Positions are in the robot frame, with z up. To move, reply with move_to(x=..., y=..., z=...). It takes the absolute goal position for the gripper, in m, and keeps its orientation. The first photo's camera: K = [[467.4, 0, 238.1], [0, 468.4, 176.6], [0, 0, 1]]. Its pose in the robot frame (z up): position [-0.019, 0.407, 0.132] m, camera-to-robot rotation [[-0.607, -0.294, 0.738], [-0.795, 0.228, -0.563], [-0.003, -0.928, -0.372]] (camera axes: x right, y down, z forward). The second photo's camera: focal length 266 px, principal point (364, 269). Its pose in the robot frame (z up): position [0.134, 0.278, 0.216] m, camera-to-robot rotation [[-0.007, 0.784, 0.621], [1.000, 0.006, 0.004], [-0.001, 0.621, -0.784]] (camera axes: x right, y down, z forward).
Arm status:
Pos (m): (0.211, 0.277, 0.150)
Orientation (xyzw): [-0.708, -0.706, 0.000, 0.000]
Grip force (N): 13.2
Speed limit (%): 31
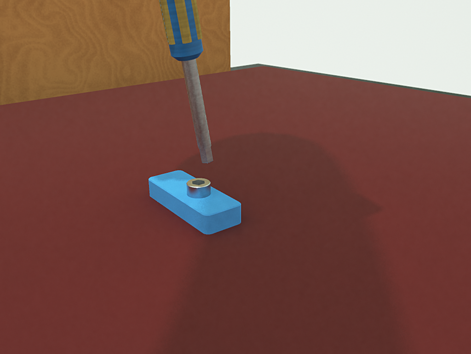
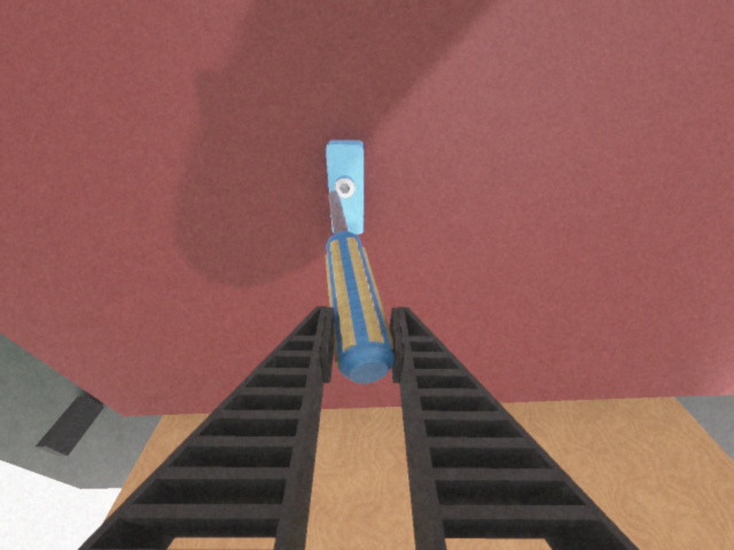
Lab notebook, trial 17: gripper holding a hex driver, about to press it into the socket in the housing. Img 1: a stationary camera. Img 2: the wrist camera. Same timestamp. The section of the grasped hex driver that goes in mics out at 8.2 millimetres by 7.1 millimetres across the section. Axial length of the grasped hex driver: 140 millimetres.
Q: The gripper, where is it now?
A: (0.211, 0.277, 0.150)
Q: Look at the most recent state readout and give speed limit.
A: 31%
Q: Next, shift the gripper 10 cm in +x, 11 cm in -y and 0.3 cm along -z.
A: move_to(x=0.311, y=0.167, z=0.147)
